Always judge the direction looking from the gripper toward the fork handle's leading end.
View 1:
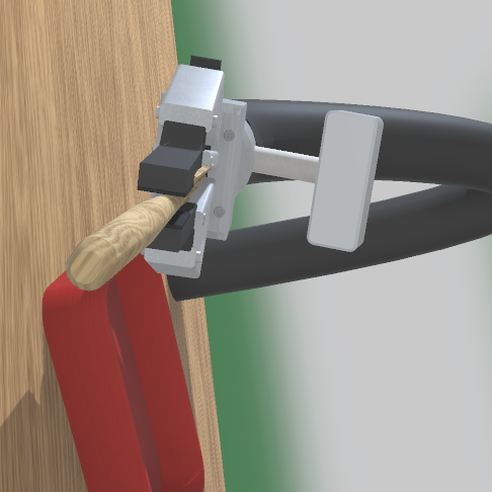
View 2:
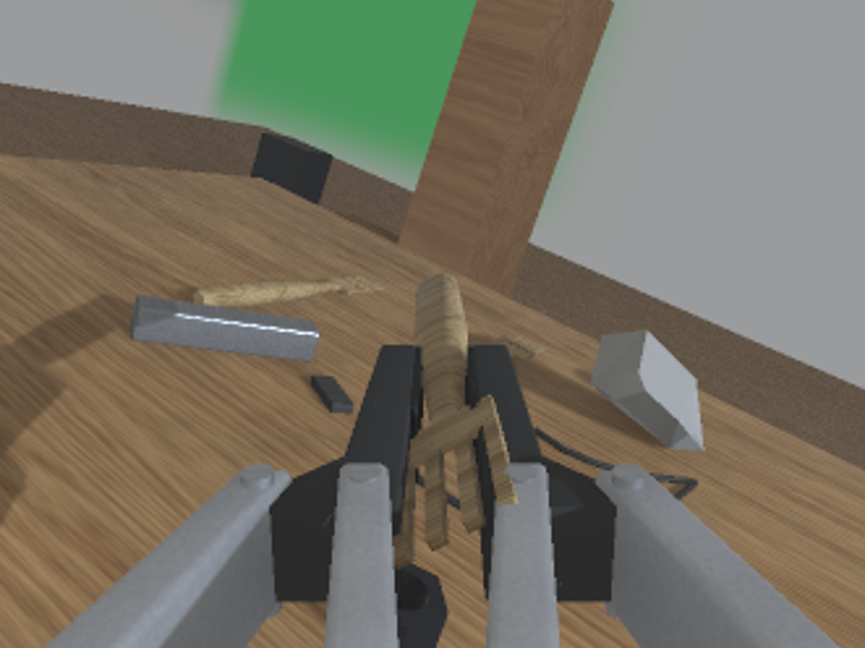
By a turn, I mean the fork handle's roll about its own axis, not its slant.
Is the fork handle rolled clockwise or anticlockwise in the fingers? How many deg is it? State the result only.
28.0° anticlockwise
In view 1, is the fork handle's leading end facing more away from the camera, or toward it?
Toward
